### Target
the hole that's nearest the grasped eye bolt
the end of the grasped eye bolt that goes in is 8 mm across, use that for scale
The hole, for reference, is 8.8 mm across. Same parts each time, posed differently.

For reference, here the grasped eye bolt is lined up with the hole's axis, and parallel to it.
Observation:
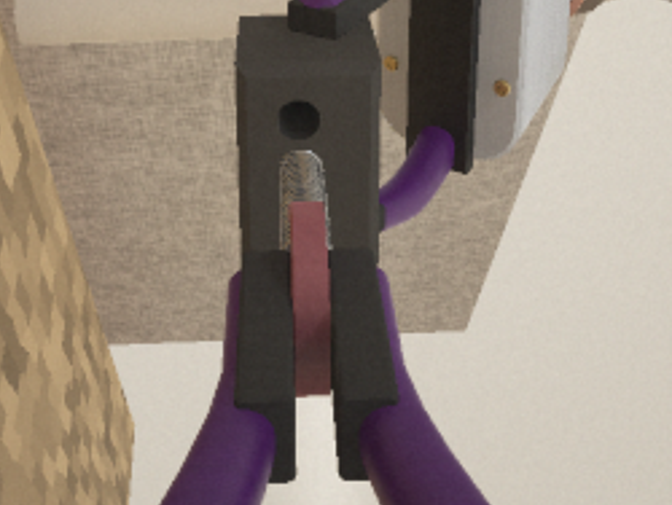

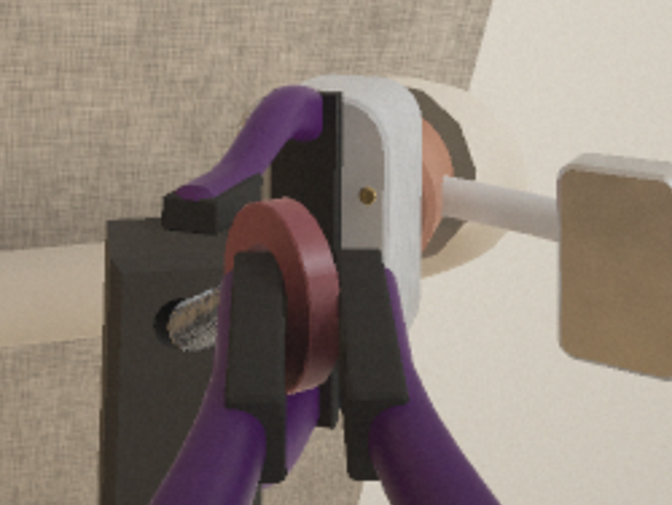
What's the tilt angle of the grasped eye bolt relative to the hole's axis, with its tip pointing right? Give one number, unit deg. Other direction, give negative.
-22.7
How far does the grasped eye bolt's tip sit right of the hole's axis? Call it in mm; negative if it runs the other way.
2
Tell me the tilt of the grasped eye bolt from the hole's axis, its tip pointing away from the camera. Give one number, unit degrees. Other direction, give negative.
22.0
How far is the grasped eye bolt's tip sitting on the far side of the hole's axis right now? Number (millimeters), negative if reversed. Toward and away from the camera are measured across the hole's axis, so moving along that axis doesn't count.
-3

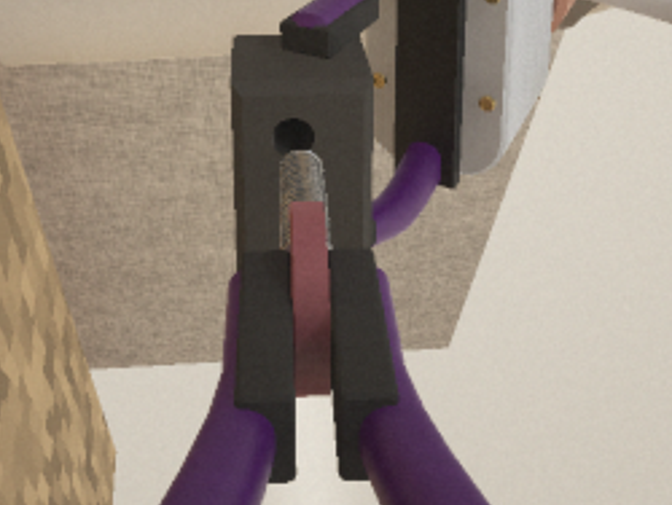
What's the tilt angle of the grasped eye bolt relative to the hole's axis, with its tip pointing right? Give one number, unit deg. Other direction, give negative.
1.6
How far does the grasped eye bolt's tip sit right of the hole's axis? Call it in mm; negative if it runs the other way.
1
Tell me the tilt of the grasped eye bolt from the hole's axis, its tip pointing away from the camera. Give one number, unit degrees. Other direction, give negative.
-1.0
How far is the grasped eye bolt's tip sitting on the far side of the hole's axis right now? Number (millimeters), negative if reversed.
-5

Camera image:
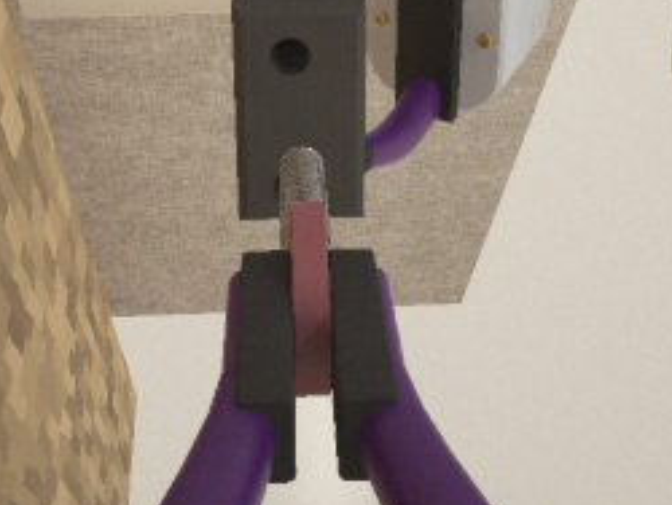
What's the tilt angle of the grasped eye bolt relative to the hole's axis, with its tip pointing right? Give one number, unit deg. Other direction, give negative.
0.0
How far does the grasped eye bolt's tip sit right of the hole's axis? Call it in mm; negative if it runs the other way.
1
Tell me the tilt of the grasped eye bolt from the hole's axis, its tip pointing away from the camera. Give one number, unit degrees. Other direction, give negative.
0.0
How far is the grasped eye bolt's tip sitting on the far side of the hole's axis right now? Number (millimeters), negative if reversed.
5
